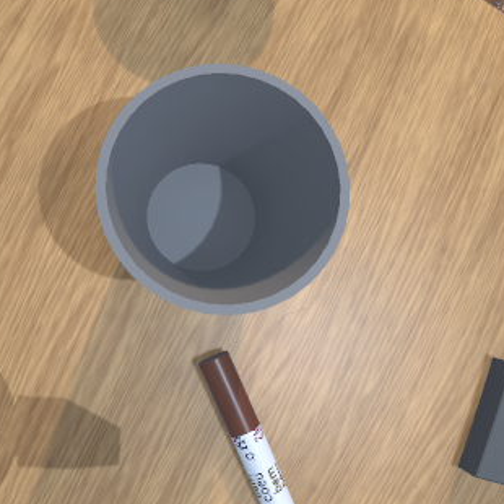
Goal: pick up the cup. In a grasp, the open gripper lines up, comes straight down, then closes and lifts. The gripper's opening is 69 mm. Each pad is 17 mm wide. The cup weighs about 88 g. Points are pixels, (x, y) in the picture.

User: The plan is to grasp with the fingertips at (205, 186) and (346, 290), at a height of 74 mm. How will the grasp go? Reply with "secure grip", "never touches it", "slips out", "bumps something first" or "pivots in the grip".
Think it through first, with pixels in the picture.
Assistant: Way in: clear.
The fingers overlap it by 36 mm from their tips.
Width at the pads: 5 mm
Once gripped, the pads press on it head-on.
Weight: about 88 g
Center of mass: (210, 205), 39 mm horizontally from the middle of where it's gripped
The pads can hold that.
Answer: secure grip
